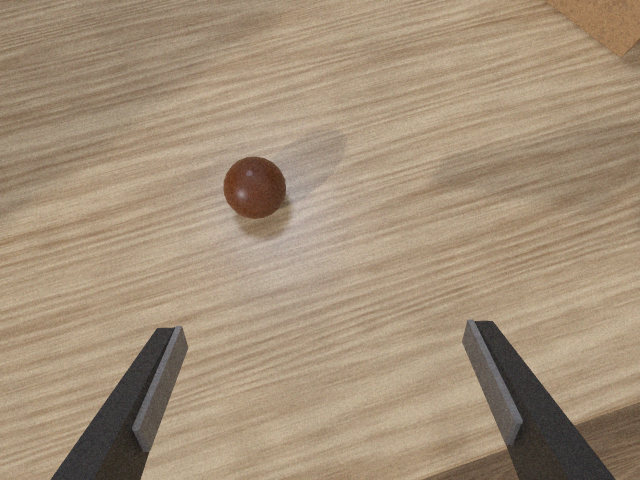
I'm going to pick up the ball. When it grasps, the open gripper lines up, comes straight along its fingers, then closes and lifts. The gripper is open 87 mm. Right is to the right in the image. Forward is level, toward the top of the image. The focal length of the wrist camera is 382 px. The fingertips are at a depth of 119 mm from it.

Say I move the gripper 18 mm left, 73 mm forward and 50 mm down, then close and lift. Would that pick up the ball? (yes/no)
no

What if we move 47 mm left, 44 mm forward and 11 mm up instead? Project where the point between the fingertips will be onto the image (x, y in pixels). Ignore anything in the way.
(177, 191)

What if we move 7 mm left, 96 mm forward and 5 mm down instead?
(306, 88)

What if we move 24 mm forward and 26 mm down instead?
(324, 275)

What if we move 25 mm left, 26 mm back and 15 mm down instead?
(250, 416)

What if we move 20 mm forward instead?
(324, 271)

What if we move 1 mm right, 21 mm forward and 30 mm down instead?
(328, 285)

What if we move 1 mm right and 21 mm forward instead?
(326, 267)
